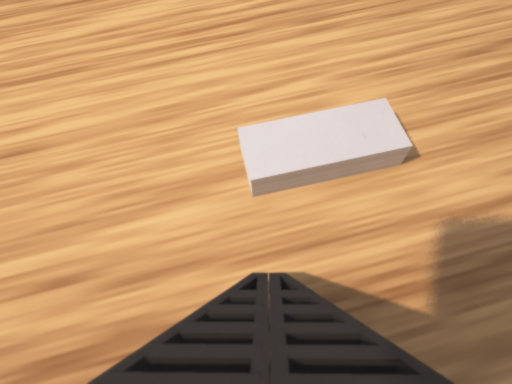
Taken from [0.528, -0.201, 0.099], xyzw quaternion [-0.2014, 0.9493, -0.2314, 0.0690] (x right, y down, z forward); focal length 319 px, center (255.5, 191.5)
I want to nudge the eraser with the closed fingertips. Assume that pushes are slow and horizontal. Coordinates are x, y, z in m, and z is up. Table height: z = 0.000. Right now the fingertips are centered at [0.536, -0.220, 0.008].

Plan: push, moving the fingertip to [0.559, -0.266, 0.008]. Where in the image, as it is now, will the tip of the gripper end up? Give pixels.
[262, 135]

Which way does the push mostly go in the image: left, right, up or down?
up

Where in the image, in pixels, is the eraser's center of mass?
[320, 146]

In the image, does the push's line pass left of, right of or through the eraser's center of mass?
Left of it

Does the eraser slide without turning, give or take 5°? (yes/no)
no
